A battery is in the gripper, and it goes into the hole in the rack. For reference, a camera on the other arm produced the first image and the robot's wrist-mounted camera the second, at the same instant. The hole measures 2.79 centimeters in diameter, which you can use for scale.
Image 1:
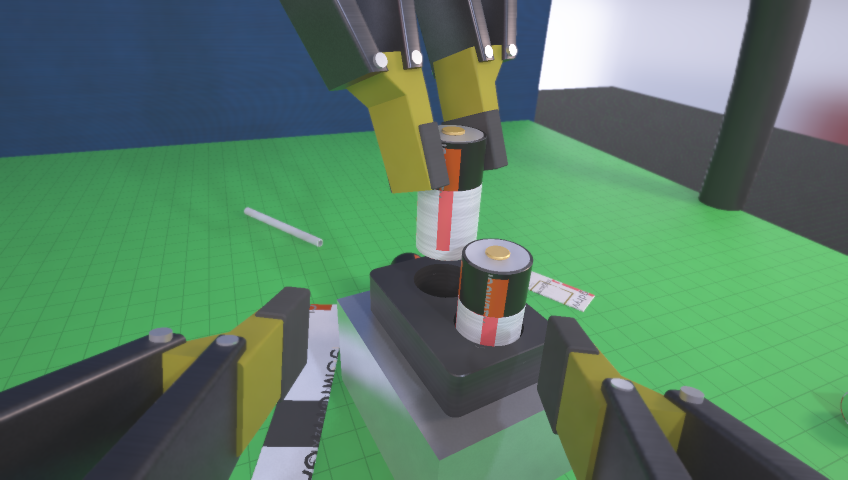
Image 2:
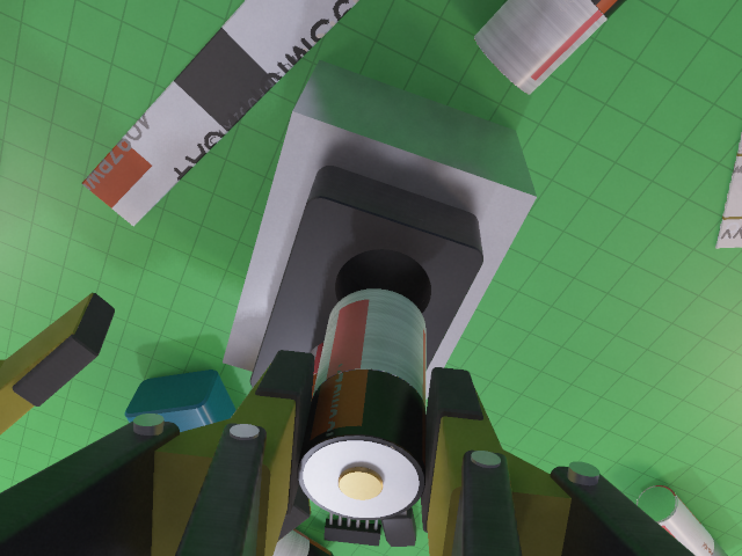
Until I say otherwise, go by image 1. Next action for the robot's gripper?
It's lined up and straight, so push it straight in.
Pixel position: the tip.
[445, 246]
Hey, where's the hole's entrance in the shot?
[444, 279]
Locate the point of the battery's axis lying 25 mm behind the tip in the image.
[449, 193]
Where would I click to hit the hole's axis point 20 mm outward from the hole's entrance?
[446, 241]
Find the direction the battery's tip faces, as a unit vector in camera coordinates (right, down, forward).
[-0.04, 0.88, 0.48]
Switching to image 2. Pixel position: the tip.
[376, 328]
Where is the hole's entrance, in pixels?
[382, 290]
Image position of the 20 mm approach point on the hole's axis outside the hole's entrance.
[378, 333]
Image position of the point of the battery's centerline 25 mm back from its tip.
[369, 394]
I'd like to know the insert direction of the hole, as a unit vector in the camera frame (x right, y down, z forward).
[0.08, -0.54, 0.84]
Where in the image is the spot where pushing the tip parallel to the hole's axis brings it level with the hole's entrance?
[380, 290]
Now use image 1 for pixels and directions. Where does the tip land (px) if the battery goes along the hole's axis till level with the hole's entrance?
[443, 280]
